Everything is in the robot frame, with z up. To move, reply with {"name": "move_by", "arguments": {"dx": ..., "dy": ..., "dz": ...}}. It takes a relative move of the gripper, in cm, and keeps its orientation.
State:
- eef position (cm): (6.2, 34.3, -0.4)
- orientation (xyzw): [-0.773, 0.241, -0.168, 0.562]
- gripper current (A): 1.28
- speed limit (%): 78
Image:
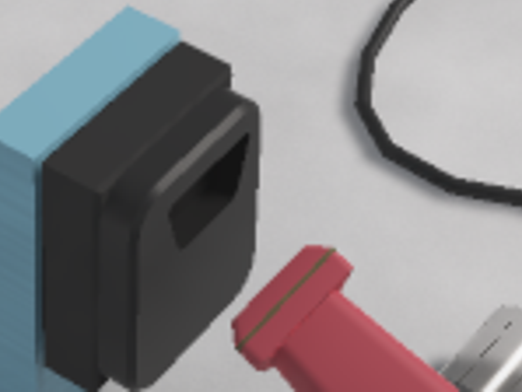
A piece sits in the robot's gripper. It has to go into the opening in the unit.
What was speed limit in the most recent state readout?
78%

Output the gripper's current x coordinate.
6.2 cm
